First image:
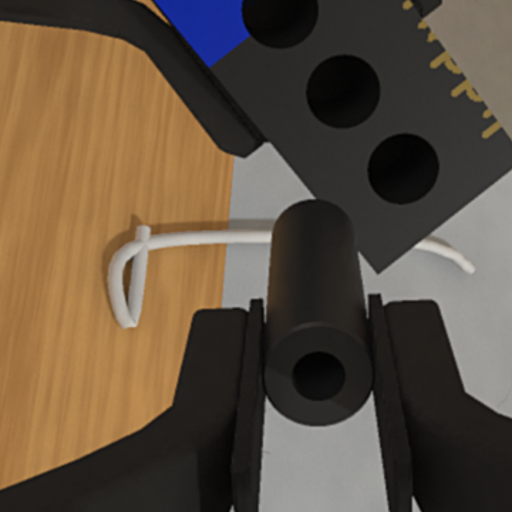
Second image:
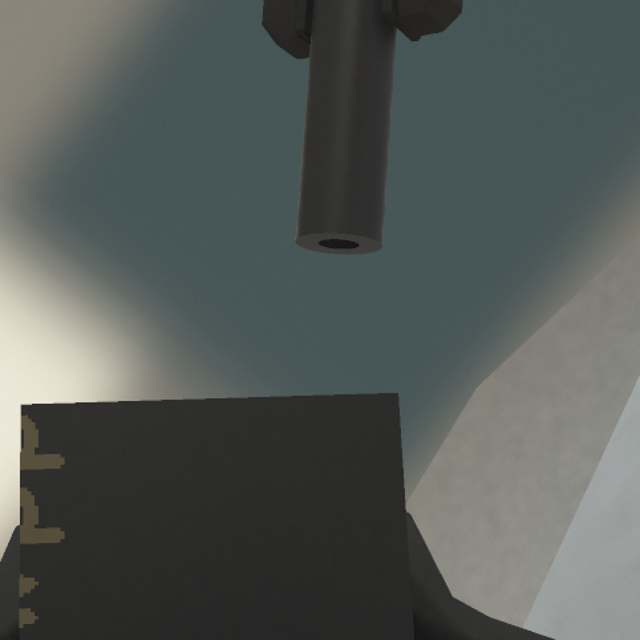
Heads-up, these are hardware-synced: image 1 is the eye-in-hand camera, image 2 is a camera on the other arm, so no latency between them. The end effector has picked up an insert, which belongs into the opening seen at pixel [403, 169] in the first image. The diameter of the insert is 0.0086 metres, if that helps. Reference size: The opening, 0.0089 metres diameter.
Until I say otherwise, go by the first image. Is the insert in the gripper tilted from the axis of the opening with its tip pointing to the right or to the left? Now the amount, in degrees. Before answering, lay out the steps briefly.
Tip at [313, 239]
30 mm back along its center line: [318, 366]
If it were straight, that would be at [370, 359]
The difference has a component of 52.1 px to the left
At about 12.93 px/mm, that's 52.1 / 12.93 = 4.0 mm
Its tail end leans asin(4.0 / 30) = 8° that way, so its tip points to the right
So: right, 8 degrees

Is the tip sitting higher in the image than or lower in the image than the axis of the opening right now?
lower

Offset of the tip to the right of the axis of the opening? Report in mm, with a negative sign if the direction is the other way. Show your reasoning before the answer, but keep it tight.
Tip at [313, 239], opening at [403, 169]
Gap along the axis ≈ 20.8 mm
Pushed straight in, it lands at [288, 185]
Its miss has a component of 115.5 px to the left
Scale that way ≈ 8.22 px/mm
Offset = 115.5 / 8.22 = 14.1 mm
So: -14.1

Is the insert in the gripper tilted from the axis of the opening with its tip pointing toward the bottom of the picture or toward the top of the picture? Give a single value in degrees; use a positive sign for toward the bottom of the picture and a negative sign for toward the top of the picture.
-1
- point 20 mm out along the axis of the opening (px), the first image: [445, 216]
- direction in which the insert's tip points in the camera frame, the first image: [-0.05, -0.24, 0.97]
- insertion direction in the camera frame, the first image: [-0.18, -0.23, 0.96]
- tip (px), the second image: [338, 244]
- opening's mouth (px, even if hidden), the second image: [222, 466]
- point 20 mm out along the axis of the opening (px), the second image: [216, 276]
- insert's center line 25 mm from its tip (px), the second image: [355, 4]
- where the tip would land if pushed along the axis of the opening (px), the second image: [350, 454]
